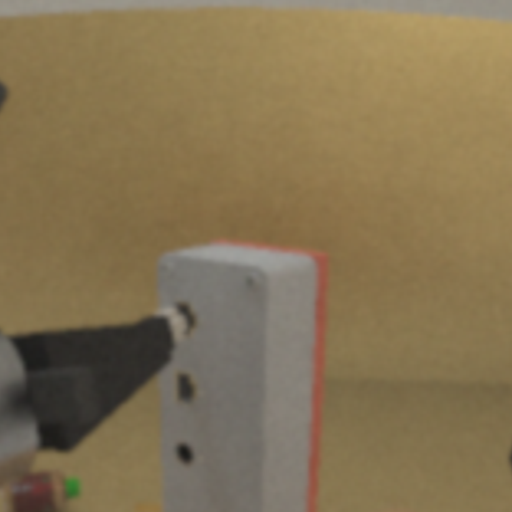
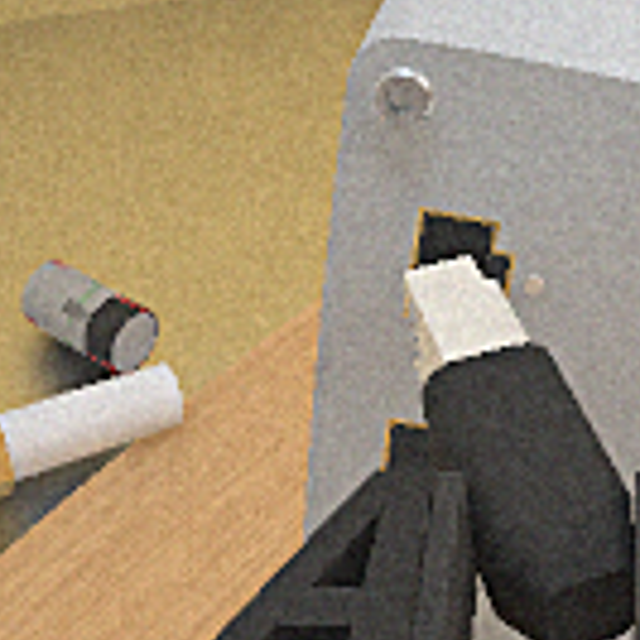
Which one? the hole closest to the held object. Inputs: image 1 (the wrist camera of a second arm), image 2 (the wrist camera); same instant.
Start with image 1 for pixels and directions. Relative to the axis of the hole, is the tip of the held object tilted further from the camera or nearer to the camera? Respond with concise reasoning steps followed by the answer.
Tip at [172, 324]
10 mm back along its center line: [162, 330]
If it were straight, that would be at [153, 329]
The difference has a component of 7.3 px nearer to the camera
At about 1.97 px/mm, that's 7.3 / 1.97 = 3.7 mm
Its back end leans asin(3.7 / 10) = 22° that way, so its tip points further from the camera
=> further
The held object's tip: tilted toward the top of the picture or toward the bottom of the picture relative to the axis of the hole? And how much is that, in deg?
8° up
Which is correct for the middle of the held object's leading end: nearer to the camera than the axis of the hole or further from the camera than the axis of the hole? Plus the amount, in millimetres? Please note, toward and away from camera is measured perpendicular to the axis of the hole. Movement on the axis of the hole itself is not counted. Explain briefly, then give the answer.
Image 1: tip at [172, 324], hole at [183, 319]
Image 2: tip at [441, 310], hole at [450, 269]
Let g be the gap along the axis, d the offset away from image 1's camera, and s the offset downward in image 1
s ≈ 0.7 mm
In image 1 it looks 4.6 mm out along the axis: 0.69 g + 0.73 d = 4.6
In image 2 it looks 0.0 mm across the axis (right is positive): -0.93 d + 0.38 s = 0.0
Solving: g = 6.4 mm, d = 0.3 mm
=> 0.3 mm further
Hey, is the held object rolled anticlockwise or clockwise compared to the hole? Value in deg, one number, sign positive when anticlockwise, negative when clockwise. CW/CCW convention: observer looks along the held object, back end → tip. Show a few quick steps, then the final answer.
Across its tip, its midline runs from [168, 309] to [175, 339]
Matched to the hole, that would run from [171, 308] to [172, 339]
So it's rolled about 13° anticlockwise
=> 13
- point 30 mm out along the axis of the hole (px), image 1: [126, 335]
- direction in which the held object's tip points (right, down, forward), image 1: [0.29, -0.33, 0.90]
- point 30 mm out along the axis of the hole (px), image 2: [409, 464]
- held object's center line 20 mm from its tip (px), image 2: [506, 445]
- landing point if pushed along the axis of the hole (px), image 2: [448, 275]
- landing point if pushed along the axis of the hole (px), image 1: [183, 321]
